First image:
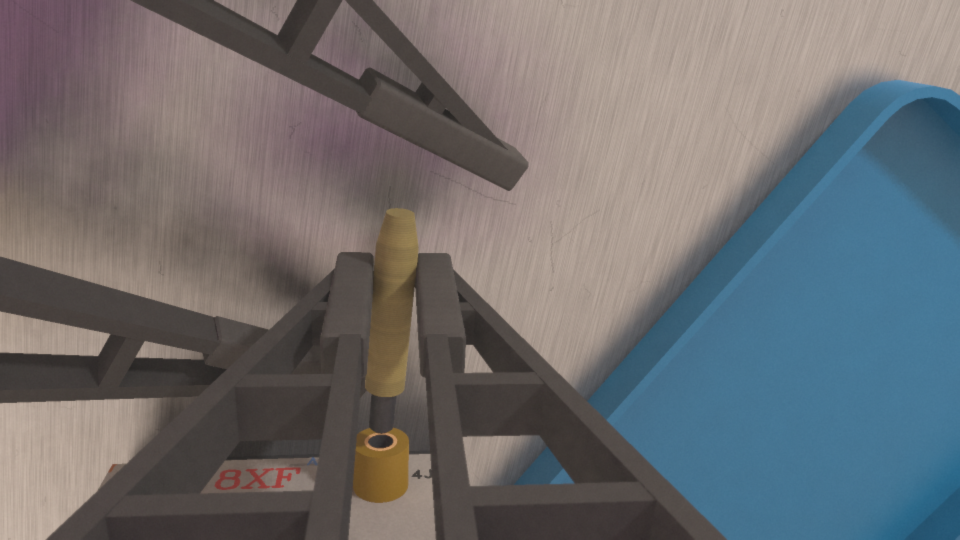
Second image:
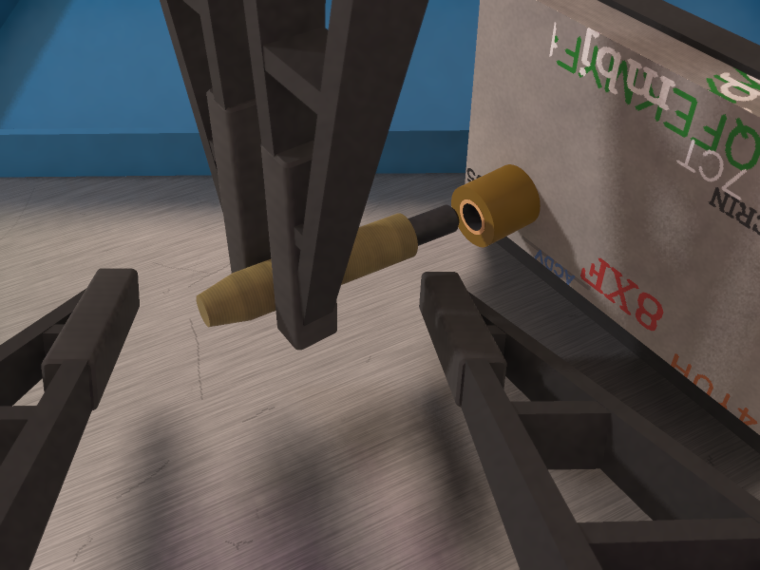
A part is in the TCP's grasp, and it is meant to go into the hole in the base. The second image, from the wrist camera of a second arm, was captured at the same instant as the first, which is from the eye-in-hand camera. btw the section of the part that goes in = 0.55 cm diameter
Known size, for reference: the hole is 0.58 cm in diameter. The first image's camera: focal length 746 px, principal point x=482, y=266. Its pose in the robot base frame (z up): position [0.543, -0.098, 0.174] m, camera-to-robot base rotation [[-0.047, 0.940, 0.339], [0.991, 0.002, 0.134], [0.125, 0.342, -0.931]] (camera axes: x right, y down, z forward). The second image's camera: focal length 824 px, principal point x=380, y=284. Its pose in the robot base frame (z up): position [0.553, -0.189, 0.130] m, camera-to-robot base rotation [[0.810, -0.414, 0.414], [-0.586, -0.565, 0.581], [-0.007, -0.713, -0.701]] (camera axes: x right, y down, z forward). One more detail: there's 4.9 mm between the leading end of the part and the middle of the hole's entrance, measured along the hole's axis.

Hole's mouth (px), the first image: x=380, y=441
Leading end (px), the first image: x=380, y=428
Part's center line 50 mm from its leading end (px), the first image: x=399, y=217
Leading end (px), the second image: x=453, y=217
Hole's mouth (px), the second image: x=472, y=217
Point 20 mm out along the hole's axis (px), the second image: x=389, y=258
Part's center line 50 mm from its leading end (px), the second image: x=208, y=309
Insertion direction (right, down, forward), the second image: [0.81, -0.41, 0.41]
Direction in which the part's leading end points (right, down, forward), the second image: [0.85, -0.34, 0.40]
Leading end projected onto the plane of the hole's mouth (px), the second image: x=473, y=207
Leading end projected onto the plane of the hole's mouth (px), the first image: x=380, y=447
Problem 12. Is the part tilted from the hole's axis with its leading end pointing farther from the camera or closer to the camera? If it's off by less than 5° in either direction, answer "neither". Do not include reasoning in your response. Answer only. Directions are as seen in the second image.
neither
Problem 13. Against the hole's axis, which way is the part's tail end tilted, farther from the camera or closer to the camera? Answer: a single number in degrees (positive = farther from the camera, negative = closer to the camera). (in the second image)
+1
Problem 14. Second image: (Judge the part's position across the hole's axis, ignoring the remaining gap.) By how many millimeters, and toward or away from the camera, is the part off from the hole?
1.8 mm toward the camera.
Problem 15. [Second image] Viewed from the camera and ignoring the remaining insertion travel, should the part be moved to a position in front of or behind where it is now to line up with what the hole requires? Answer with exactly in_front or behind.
behind
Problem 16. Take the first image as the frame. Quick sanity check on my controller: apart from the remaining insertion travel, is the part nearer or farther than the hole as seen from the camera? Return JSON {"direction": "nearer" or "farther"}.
{"direction": "nearer"}
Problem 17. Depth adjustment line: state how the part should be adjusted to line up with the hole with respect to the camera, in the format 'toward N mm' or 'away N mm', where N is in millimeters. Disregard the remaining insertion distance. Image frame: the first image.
away 2.4 mm
